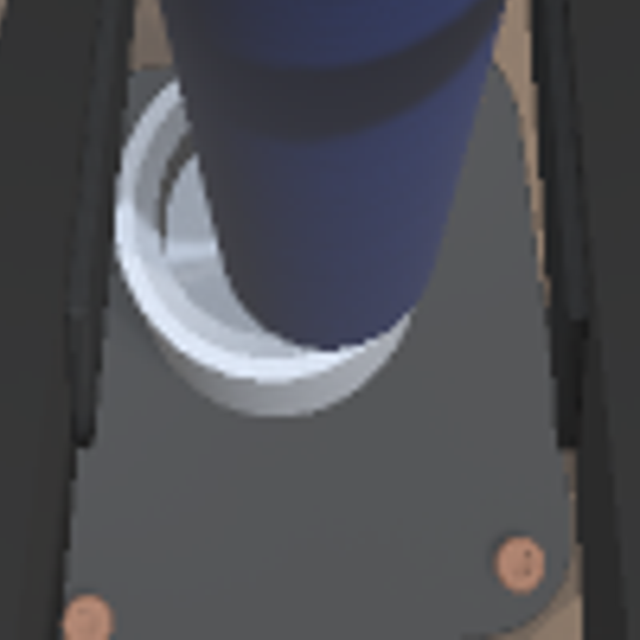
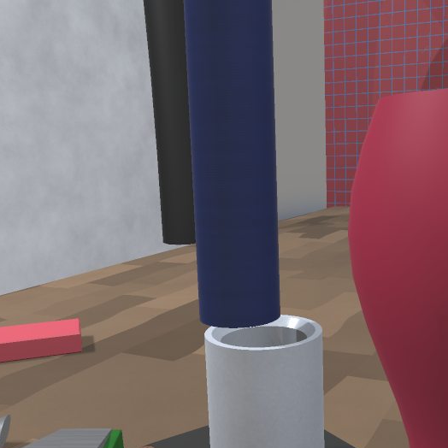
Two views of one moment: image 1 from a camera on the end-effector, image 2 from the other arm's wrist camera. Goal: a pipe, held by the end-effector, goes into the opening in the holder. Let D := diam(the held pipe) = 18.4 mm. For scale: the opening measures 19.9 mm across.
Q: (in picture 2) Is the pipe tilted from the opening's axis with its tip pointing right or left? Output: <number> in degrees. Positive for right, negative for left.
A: 0
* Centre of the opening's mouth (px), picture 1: (274, 205)
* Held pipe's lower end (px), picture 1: (329, 230)
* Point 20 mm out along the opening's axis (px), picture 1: (270, 167)
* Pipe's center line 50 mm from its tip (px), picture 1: (330, 125)
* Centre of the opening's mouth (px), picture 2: (263, 330)
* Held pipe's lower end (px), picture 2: (240, 316)
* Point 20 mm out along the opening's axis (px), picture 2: (260, 244)
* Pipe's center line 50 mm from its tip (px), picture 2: (231, 91)
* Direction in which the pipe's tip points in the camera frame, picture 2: [0.02, 0.99, 0.17]
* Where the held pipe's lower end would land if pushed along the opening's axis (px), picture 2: (240, 331)
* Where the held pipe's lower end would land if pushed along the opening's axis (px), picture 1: (328, 236)
